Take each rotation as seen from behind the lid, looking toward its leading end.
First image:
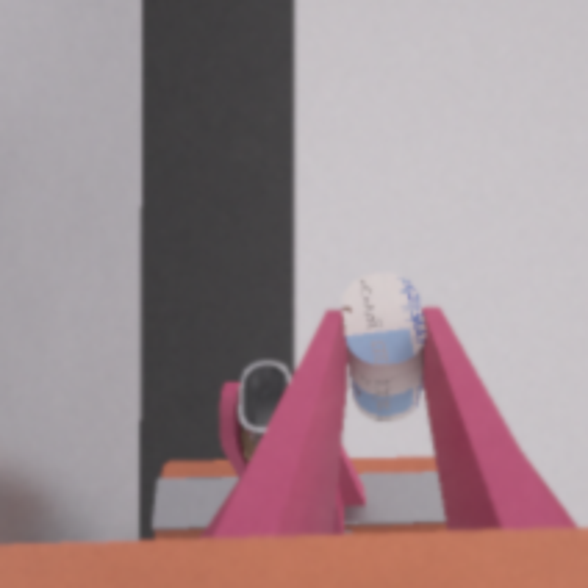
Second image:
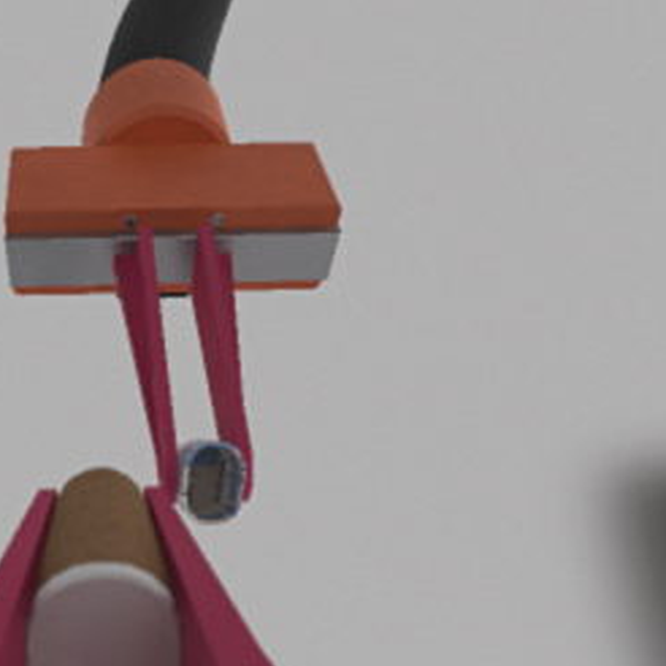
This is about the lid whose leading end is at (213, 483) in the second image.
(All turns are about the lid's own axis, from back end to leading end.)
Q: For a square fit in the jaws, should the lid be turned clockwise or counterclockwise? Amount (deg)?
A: 6 degrees clockwise
